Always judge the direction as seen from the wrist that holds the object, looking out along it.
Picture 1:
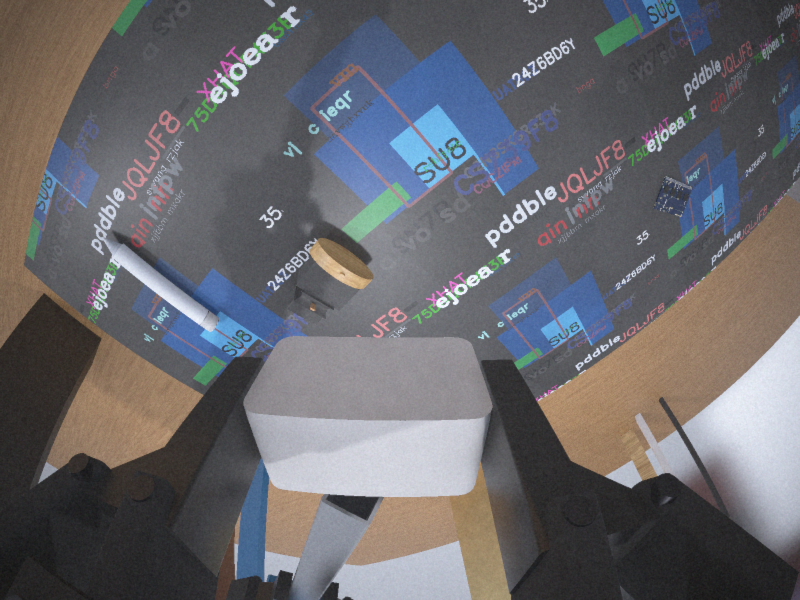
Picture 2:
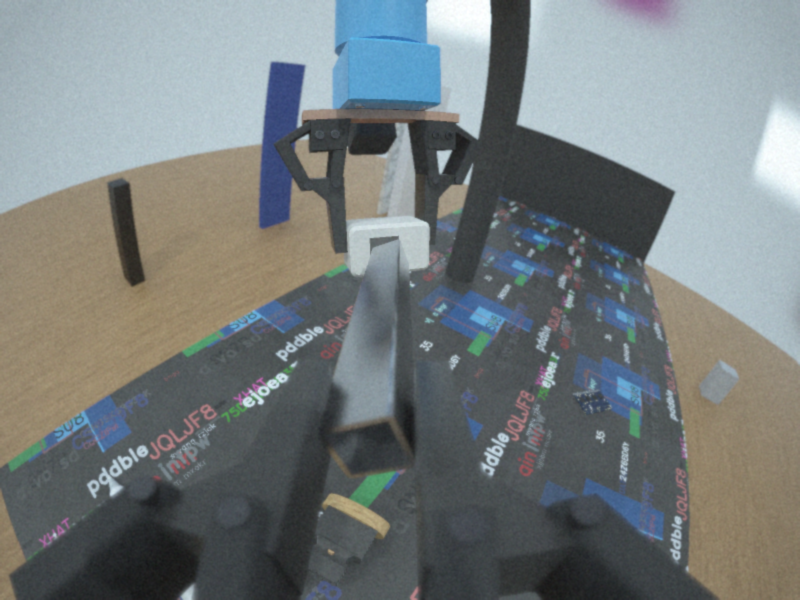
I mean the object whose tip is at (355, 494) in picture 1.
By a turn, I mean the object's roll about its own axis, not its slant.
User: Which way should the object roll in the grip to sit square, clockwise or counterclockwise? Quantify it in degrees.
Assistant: 19 degrees clockwise

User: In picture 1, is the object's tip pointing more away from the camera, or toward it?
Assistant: Toward

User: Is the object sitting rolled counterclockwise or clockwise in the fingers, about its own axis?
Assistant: Counterclockwise
